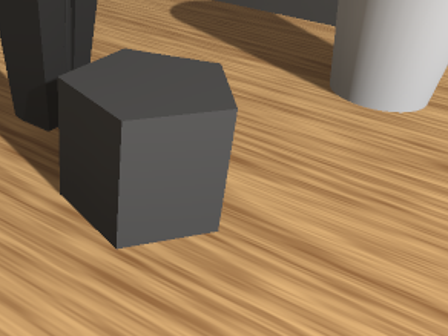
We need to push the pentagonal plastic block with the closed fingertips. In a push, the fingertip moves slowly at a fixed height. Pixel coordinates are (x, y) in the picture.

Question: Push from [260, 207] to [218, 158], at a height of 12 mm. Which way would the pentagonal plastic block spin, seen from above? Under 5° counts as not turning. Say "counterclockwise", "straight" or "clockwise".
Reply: counterclockwise
